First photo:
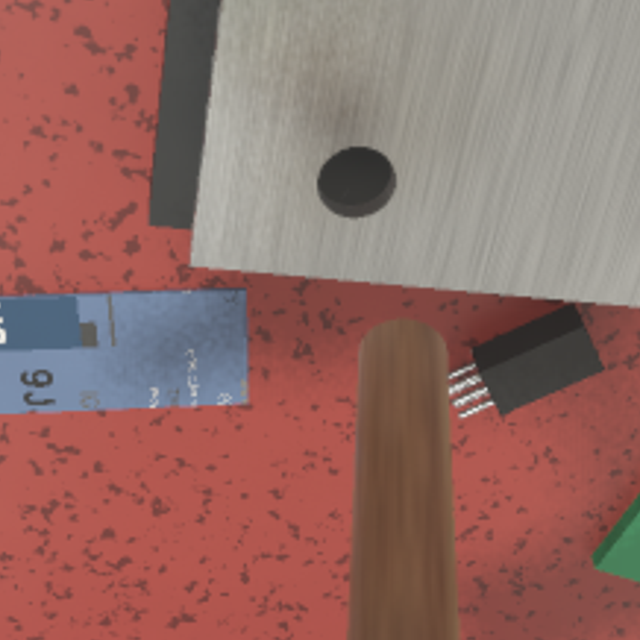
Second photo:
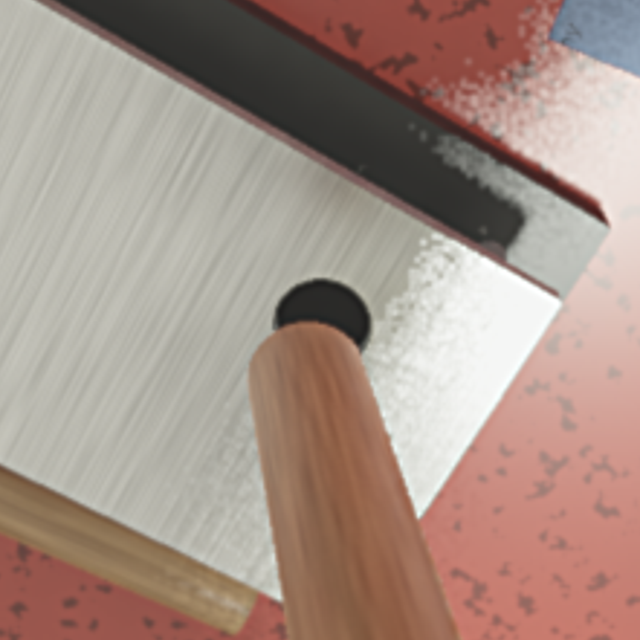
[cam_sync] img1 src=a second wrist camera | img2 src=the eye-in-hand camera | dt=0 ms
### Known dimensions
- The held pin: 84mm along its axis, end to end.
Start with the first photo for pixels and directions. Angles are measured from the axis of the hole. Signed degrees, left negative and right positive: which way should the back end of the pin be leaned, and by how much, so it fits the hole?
+9°
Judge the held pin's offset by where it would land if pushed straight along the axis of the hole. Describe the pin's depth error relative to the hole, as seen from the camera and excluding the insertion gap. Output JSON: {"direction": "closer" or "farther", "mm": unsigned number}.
{"direction": "farther", "mm": 7.2}
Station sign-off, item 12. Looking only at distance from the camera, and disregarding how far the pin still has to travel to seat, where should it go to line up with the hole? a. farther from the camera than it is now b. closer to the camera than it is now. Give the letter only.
b
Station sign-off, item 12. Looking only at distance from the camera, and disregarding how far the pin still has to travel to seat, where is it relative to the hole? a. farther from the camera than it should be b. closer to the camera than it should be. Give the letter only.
a
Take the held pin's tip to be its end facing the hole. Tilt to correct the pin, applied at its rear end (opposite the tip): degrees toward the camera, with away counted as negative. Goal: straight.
2°
